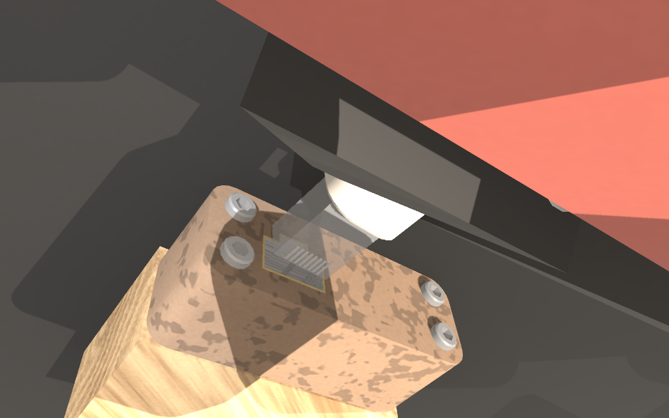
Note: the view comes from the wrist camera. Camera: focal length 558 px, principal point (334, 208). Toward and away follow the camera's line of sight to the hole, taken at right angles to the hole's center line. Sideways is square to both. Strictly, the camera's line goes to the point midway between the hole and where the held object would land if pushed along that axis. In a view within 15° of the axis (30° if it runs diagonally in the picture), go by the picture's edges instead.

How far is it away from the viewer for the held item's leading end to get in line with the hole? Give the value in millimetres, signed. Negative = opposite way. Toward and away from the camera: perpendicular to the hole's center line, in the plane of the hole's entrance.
-1

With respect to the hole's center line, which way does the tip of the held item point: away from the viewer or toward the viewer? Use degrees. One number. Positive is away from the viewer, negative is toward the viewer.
-4

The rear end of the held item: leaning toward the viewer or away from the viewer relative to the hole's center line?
away

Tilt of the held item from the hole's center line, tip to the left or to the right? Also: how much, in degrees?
5 degrees left

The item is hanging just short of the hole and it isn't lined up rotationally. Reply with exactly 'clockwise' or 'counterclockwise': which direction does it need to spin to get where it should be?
clockwise

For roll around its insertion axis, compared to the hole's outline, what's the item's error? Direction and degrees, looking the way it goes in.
Counterclockwise 2°

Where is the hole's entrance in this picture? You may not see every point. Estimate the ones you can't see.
(294, 264)

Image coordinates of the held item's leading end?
(298, 253)

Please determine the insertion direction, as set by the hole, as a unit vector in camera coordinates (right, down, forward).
[-0.59, 0.62, 0.52]

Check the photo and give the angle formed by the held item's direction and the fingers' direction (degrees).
44

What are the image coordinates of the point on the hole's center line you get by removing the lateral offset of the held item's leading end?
(300, 257)

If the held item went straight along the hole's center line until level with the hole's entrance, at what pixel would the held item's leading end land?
(292, 259)

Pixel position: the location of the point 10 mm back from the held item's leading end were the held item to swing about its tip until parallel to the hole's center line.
(331, 218)
